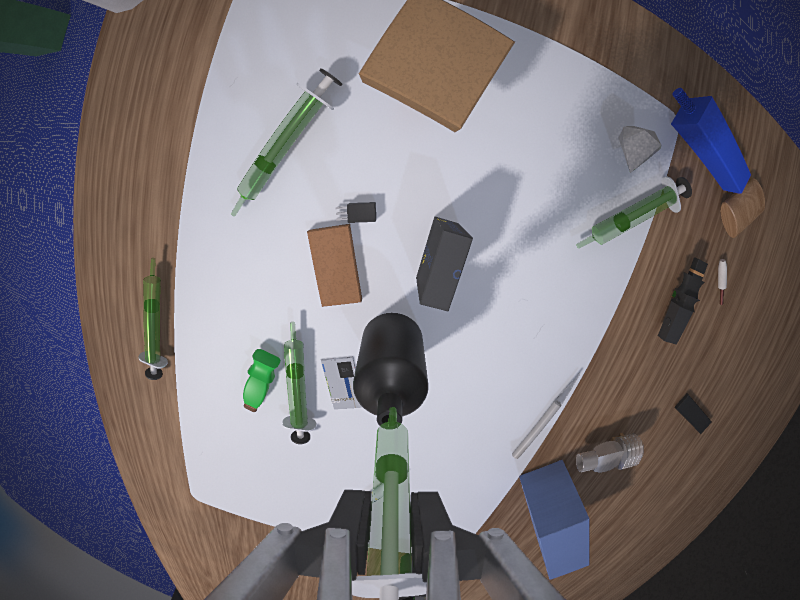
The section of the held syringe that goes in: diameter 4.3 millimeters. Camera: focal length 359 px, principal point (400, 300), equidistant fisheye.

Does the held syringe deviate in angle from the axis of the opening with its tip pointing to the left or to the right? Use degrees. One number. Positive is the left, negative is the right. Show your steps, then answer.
Tip at (393, 409)
50 mm back along its center line: (391, 489)
If it were straight, that would be at (391, 489)
The difference has a component of 0.0 px to the left
At about 2.65 px/mm, that's 0.0 / 2.65 = 0.0 mm
Its rear end leans asin(0.0 / 50) = 0° that way
Answer: 0

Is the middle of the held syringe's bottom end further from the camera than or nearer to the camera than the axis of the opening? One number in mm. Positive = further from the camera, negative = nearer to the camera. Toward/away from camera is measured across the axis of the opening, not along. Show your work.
Tip at (393, 409), opening at (389, 420)
Gap along the axis ≈ 0.1 mm
Pushed straight in, it lands at (393, 409)
Its miss has a component of 11.3 px nearer to the camera
Scale that way ≈ 1.53 px/mm
Offset = 11.3 / 1.53 = 7.4 mm
Answer: -7.4

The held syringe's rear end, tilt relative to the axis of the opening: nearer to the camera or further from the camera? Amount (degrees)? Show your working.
Tip at (393, 409)
50 mm back along its center line: (391, 489)
If it were straight, that would be at (391, 489)
The difference has a component of 0.0 px further from the camera
At about 1.57 px/mm, that's 0.0 / 1.57 = 0.0 mm
Its rear end leans asin(0.0 / 50) = 0° that way
Answer: 0°
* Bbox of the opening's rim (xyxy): [381, 414, 397, 426]
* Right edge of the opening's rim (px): (397, 420)
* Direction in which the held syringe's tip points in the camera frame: [0.00, -0.36, 0.93]
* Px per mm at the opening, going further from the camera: 1.5
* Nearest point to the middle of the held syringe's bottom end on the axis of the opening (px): (389, 420)
